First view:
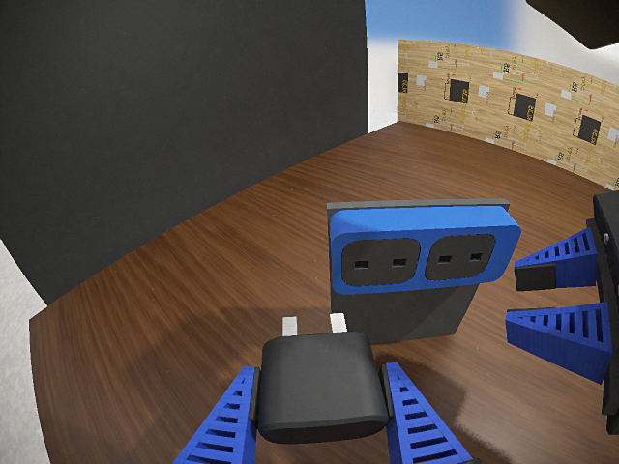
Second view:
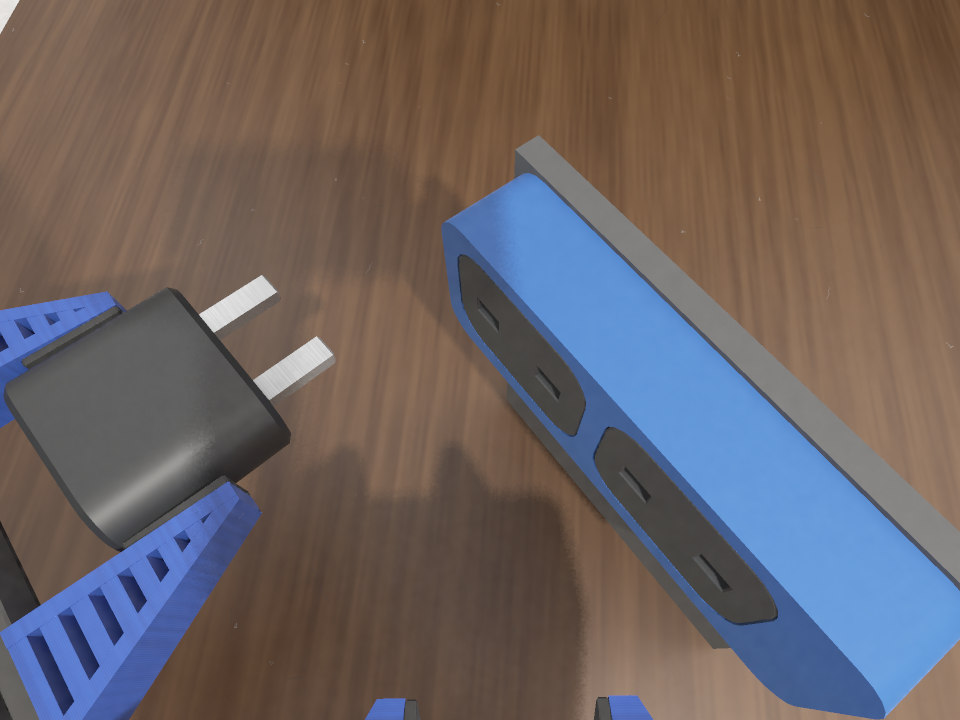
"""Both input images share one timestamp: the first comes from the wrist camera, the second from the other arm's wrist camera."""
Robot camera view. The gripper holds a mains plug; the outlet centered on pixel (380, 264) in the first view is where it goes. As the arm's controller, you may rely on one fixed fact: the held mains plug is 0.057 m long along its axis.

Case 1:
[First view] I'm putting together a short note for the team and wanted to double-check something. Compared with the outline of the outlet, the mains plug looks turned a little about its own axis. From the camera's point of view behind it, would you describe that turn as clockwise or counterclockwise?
Clockwise

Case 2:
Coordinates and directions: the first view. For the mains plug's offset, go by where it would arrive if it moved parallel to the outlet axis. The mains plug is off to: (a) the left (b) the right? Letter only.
a

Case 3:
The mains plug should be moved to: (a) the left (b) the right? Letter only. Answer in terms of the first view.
b

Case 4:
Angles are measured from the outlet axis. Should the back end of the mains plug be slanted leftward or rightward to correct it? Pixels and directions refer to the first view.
It should be slanted leftward.

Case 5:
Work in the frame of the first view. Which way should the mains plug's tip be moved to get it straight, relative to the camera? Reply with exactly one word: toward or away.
toward

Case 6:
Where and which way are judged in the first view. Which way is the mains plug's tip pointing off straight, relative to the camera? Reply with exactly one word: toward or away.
away

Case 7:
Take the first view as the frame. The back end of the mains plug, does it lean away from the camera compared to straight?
No
